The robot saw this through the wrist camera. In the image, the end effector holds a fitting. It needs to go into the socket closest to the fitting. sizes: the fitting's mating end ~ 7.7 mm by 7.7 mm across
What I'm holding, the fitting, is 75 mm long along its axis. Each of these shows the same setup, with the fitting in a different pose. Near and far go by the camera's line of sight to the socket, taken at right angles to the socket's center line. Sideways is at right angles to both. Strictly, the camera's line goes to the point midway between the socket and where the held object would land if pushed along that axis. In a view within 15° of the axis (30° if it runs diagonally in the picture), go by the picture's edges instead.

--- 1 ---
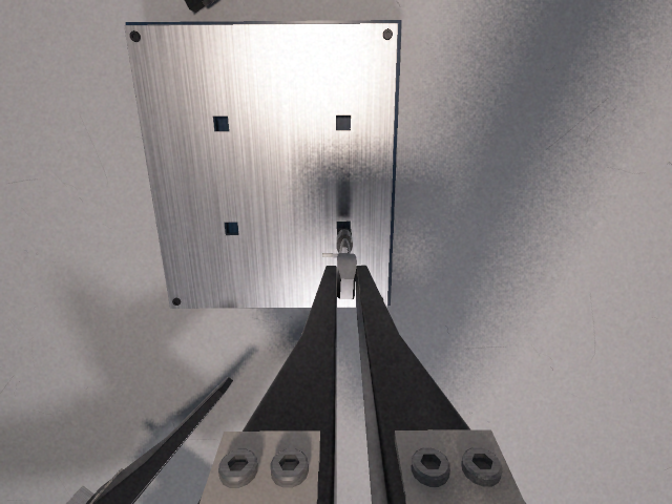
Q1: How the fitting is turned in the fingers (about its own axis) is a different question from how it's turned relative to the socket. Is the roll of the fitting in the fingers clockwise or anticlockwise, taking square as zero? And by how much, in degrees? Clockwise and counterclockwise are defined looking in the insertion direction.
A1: 3° clockwise
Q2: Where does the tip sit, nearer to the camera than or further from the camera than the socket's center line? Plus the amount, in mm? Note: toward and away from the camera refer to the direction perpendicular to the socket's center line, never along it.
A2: 0 mm
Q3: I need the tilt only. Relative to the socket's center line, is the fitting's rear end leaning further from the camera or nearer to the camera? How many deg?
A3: 0°
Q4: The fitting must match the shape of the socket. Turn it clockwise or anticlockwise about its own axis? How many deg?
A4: 3° anticlockwise
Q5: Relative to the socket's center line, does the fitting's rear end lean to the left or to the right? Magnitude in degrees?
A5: 0°
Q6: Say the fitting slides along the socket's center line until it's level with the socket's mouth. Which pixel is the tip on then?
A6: (343, 227)
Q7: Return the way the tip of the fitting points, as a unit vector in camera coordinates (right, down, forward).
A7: [0.00, -0.33, 0.94]

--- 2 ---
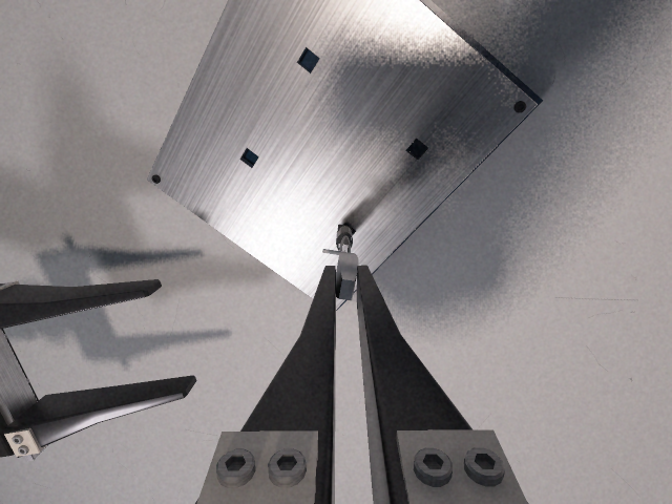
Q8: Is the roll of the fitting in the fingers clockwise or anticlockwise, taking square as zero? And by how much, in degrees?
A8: 10° clockwise
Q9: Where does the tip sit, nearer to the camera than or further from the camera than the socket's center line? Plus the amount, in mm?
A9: 1 mm nearer
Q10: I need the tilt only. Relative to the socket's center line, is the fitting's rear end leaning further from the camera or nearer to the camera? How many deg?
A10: 11° nearer
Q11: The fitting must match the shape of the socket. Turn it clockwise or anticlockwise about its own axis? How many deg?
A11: 27° clockwise
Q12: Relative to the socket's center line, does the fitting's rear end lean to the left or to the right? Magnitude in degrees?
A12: 8° right
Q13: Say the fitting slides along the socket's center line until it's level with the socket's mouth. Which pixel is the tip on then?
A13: (344, 229)
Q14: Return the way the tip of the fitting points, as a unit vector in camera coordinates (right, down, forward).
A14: [0.00, -0.36, 0.93]

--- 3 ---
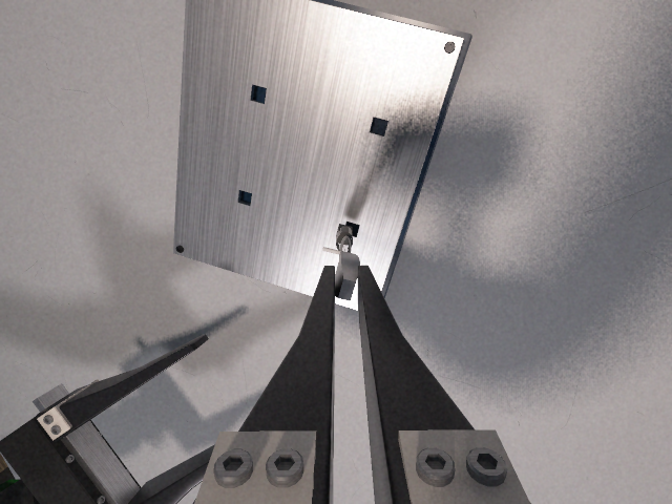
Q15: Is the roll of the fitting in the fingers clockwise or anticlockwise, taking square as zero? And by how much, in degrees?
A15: 15° clockwise
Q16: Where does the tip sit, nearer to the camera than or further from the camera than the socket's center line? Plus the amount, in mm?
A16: 1 mm nearer
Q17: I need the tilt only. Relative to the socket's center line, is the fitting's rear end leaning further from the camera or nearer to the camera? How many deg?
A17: 7° nearer
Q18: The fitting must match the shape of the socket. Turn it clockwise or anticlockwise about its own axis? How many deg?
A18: 1° anticlockwise
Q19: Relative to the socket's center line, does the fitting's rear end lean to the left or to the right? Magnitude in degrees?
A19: 9° right
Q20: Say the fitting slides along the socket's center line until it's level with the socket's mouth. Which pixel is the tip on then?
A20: (347, 224)
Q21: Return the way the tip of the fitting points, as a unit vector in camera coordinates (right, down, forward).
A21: [0.00, -0.36, 0.93]

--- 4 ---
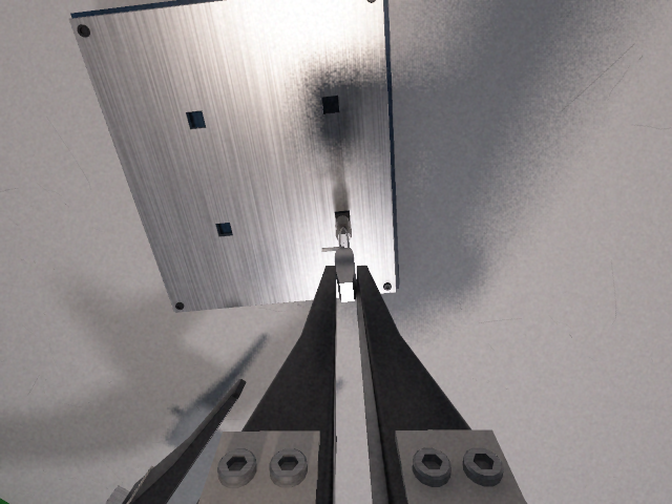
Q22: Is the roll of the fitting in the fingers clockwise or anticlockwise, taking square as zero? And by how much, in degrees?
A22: 6° anticlockwise
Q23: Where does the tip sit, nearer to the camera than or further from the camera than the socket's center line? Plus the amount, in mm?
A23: 0 mm
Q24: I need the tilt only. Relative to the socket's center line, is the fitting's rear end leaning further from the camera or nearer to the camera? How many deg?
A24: 0°
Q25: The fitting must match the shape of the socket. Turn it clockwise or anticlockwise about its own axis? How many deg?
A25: 0°
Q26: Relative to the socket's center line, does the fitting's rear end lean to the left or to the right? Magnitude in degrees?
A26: 0°
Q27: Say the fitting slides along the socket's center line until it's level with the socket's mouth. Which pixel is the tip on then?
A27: (342, 218)
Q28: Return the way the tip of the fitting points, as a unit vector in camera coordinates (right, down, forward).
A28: [-0.01, -0.46, 0.89]
